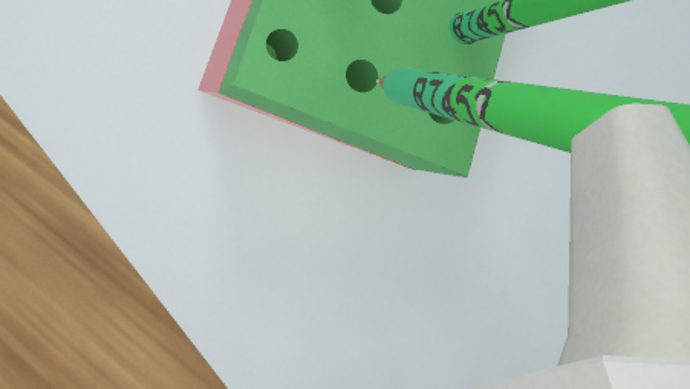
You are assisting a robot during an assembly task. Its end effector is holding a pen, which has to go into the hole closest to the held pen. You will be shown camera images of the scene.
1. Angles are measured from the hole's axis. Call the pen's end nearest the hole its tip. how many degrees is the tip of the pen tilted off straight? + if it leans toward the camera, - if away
-3°
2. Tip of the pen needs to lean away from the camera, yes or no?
No
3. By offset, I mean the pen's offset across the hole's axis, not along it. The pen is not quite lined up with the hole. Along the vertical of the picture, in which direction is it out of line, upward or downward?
Downward
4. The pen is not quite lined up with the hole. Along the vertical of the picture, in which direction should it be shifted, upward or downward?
Upward
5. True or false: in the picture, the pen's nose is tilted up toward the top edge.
True
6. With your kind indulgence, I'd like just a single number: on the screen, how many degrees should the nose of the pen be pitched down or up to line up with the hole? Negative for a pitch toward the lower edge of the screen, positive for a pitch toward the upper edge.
-8°
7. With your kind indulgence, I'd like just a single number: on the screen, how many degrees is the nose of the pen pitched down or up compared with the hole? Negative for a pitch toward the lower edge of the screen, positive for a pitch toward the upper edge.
+8°
